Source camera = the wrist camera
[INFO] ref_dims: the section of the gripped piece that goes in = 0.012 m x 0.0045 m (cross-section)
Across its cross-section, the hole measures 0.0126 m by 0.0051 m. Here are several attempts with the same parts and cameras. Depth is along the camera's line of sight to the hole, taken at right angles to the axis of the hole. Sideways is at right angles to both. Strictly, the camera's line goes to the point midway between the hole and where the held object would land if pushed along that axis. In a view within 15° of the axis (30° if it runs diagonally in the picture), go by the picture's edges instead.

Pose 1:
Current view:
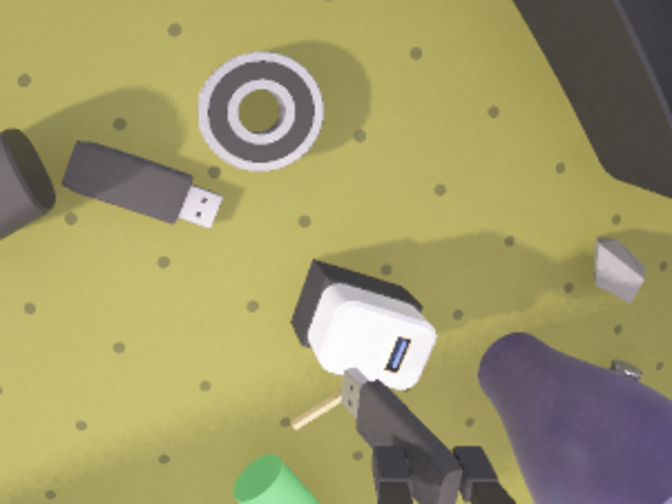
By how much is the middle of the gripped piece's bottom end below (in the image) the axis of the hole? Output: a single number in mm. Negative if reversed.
3.2
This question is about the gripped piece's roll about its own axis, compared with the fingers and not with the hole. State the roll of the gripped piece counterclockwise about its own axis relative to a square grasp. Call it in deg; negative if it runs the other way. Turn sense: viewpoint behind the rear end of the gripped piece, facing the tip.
-3
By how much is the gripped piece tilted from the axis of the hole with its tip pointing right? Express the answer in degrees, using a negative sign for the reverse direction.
-15
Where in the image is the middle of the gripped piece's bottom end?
[348, 384]
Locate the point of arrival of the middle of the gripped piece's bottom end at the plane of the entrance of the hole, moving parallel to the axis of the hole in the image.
[339, 368]

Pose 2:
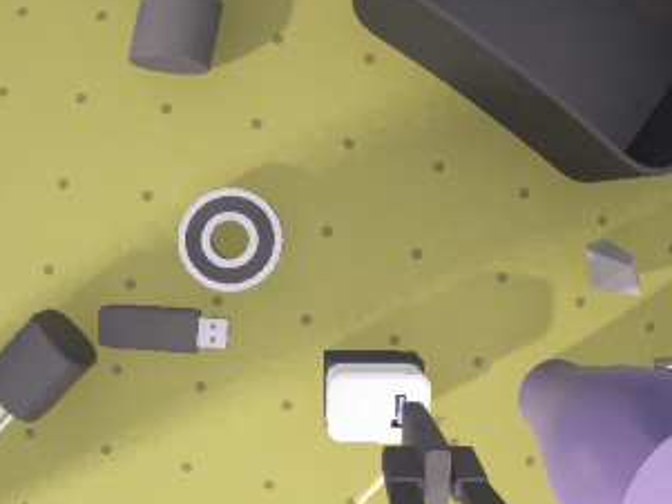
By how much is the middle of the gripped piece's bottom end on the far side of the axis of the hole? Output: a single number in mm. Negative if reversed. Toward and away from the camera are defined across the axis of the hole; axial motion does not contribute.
-2.8
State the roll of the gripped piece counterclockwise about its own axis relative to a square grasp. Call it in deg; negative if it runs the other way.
2
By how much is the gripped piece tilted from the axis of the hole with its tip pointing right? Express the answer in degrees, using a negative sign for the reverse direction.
0
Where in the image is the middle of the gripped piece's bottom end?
[407, 418]
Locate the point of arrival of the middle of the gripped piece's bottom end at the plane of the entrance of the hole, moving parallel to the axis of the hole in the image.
[399, 402]

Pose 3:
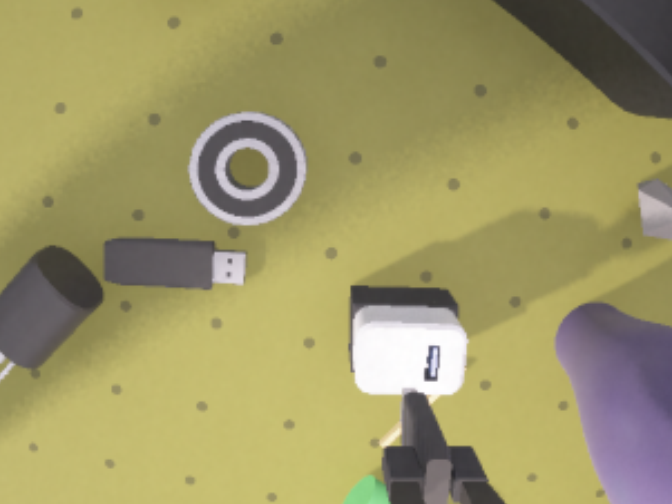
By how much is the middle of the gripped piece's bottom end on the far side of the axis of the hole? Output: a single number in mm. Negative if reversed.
6.8
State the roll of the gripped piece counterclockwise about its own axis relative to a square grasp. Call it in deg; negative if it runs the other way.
0
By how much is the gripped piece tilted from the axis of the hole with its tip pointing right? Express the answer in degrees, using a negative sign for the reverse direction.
-2
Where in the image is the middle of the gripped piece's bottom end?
[408, 404]
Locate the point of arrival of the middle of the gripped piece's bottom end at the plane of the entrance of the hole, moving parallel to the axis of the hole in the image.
[404, 392]

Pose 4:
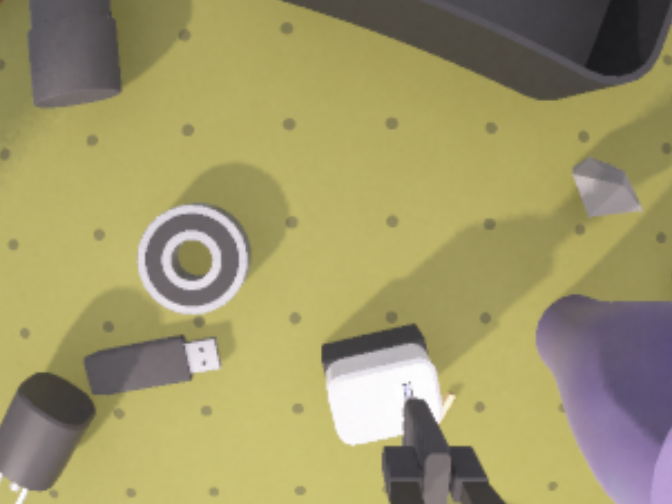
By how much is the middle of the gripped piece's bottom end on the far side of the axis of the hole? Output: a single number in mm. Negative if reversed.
2.0
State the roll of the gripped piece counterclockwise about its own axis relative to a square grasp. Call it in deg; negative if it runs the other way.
0
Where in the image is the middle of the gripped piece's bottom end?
[409, 413]
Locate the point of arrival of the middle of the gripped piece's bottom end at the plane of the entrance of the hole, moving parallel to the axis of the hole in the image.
[407, 406]

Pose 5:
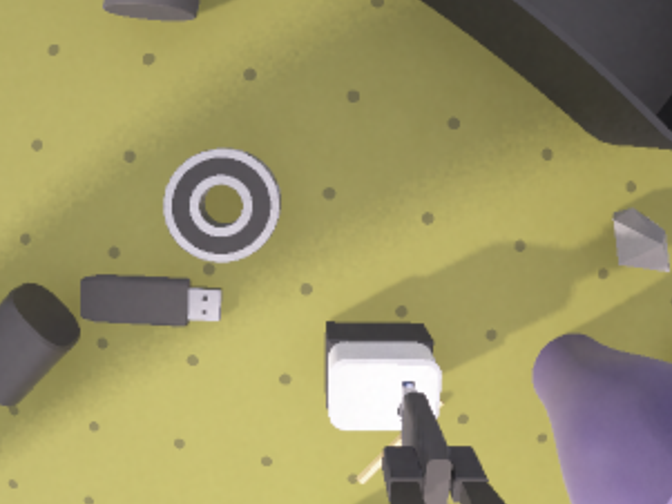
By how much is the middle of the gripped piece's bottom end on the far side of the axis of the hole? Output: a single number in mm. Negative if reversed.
0.0
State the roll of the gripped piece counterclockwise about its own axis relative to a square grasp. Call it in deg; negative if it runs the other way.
0
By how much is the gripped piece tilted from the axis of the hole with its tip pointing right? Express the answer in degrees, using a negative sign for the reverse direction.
0
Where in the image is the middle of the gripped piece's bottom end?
[408, 404]
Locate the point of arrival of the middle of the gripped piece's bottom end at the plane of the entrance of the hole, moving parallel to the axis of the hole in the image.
[406, 398]

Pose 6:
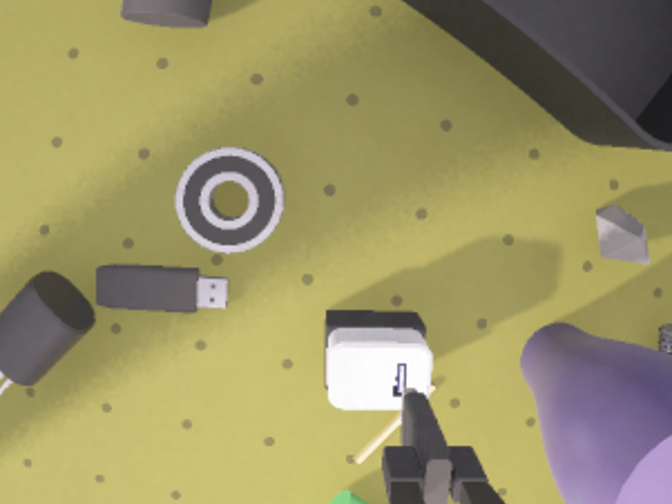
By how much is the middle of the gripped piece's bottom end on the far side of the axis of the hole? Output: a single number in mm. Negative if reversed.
0.0
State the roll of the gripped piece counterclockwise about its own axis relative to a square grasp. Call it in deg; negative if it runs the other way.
0
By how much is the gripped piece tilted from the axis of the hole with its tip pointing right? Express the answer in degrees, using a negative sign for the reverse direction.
0
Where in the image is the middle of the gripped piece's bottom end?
[408, 404]
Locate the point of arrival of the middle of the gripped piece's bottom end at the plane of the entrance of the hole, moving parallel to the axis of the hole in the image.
[399, 379]
